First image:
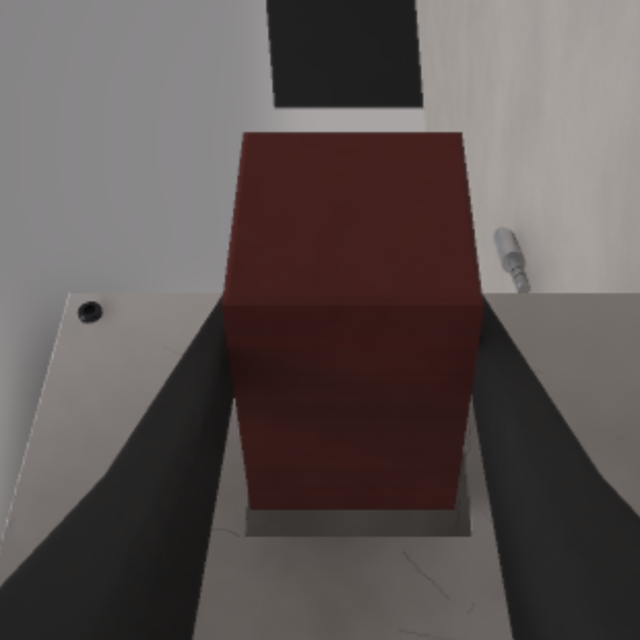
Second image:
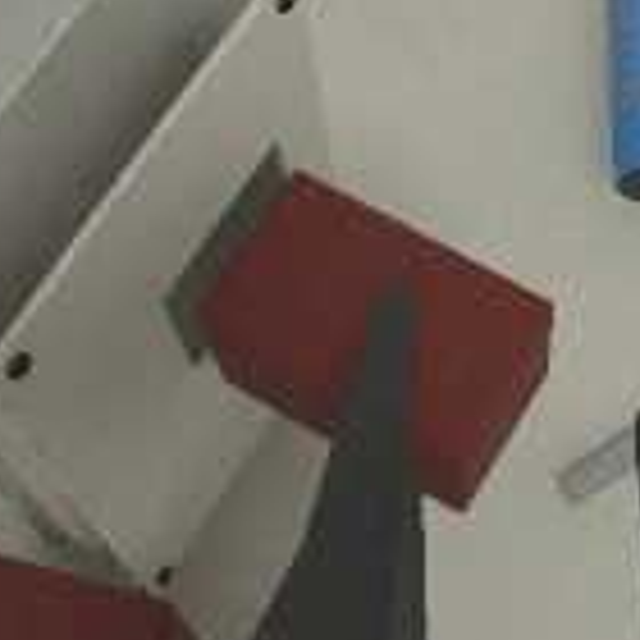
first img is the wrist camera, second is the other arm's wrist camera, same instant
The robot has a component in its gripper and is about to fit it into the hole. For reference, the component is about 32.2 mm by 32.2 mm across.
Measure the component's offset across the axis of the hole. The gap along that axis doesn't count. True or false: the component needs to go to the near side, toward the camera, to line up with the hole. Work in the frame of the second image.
False
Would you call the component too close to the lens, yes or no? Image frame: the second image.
Yes
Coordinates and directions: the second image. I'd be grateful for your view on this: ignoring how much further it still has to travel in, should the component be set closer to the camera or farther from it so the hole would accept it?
farther
